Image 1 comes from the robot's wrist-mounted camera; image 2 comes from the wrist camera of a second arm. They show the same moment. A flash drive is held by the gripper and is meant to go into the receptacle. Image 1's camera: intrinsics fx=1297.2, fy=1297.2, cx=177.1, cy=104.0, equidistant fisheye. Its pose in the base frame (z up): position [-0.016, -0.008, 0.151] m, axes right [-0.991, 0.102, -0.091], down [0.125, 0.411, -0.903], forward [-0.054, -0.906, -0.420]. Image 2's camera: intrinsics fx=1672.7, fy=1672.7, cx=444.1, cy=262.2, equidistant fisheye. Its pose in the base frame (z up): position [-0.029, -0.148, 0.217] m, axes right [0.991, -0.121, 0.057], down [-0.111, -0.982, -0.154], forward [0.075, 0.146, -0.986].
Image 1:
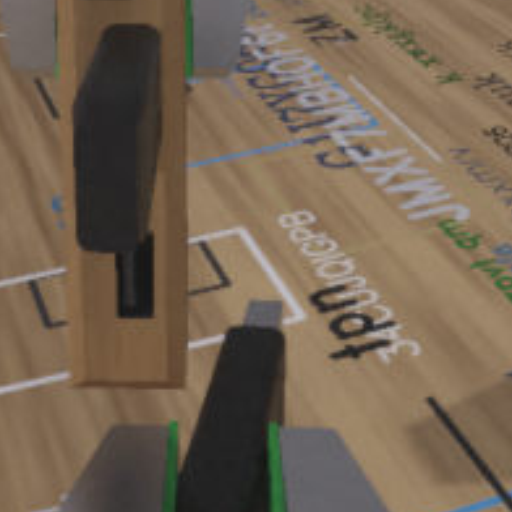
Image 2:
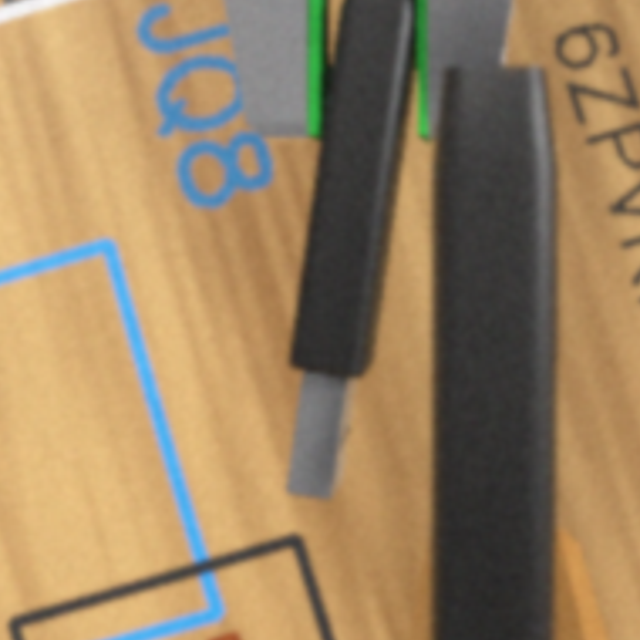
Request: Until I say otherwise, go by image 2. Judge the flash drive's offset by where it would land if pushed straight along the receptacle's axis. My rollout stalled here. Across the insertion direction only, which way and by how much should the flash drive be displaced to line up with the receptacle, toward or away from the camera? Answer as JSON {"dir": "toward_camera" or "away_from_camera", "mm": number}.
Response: {"dir": "toward_camera", "mm": 8.1}
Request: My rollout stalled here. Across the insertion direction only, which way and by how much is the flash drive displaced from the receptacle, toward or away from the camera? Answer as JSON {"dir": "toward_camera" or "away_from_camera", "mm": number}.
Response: {"dir": "away_from_camera", "mm": 8.1}
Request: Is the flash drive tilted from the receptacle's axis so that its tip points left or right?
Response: left
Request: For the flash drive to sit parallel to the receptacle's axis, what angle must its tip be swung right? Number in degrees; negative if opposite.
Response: 8
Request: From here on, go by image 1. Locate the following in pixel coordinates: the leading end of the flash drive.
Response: (265, 341)
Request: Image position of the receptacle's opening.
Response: (134, 275)
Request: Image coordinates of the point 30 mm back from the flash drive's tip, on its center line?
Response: (235, 460)
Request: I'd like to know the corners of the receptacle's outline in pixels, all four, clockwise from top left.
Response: (114, 230), (153, 230), (154, 318), (116, 318)
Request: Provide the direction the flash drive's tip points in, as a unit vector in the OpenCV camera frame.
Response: [0.17, -0.26, 0.95]
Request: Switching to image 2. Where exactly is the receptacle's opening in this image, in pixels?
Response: (489, 554)
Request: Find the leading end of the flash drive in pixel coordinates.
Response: (314, 489)
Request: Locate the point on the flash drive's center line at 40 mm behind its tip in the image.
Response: (373, 82)
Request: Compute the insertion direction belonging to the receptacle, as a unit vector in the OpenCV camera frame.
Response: [0.00, 1.00, 0.02]
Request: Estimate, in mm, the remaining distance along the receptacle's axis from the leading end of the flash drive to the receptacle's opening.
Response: 4.9 mm
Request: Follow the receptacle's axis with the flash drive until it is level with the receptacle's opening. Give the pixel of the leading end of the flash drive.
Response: (314, 538)
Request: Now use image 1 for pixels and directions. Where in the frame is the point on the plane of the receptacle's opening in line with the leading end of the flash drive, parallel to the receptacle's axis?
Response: (264, 325)
